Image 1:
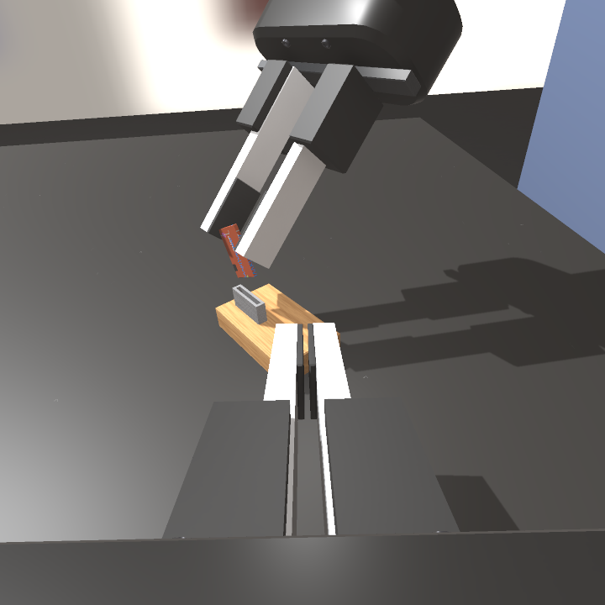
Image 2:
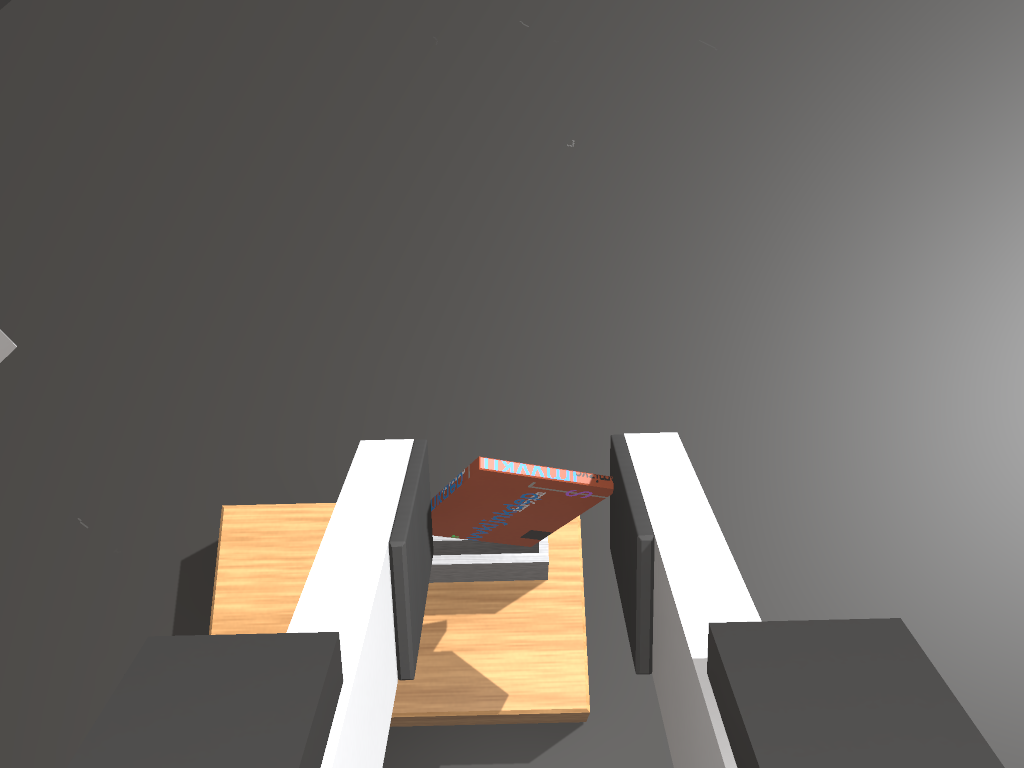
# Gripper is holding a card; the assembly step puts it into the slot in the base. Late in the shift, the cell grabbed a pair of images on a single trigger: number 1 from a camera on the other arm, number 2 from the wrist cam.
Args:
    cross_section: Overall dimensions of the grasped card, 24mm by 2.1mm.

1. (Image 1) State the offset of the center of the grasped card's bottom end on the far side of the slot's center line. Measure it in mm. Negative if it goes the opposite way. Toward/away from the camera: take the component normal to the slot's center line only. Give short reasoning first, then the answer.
Image 1: lower end at (247, 276), slot at (248, 295)
Image 2: lower end at (470, 534), slot at (474, 547)
Let g be the gap along the axis, d the offset away from image 1's camera, and s the offset to the right in image 1
s ≈ 1.3 mm
In image 1 it looks 11.1 mm out along the axis: 0.83 g + 0.55 d = 11.1
In image 2 it looks -0.3 mm across the axis (right is positive): 0.8 d - 0.6 s = -0.3
Solving: g = 13.0 mm, d = 0.6 mm
Final answer: 0.6
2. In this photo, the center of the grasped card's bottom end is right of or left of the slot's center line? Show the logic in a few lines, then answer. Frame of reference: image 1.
Lower end at (247, 276), slot at (248, 295)
Gap along the axis ≈ 13.0 mm
Pushed straight in, it lands at (250, 294)
Its miss has a component of 2.1 px right
Scale that way ≈ 1.61 px/mm
Offset = 2.1 / 1.61 = 1.3 mm
Final answer: right
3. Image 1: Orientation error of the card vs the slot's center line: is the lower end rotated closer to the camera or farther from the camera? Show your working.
If it were straight, the card would be seen about 59° from end-on
It's seen about 82° from end-on
Its tail end leans 82 - 59 = 23° farther from the camera, so its lower end points closer to the camera
Final answer: closer
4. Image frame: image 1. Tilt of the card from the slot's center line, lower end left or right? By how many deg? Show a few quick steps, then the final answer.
Lower end at (247, 276)
30 mm back along its center line: (228, 230)
If it were straight, that would be at (240, 231)
The difference has a component of 11.7 px left
At about 1.74 px/mm, that's 11.7 / 1.74 = 6.7 mm
Its tail end leans asin(6.7 / 30) = 13° that way, so its lower end points right
Final answer: 13° right
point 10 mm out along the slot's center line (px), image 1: (245, 281)
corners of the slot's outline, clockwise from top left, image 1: (236, 288), (239, 286), (260, 302), (256, 304)
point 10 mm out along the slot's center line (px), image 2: (471, 531)
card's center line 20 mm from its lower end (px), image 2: (517, 498)
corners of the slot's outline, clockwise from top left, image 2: (409, 541), (538, 538), (539, 552), (409, 556)
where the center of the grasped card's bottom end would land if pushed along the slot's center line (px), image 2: (473, 554)
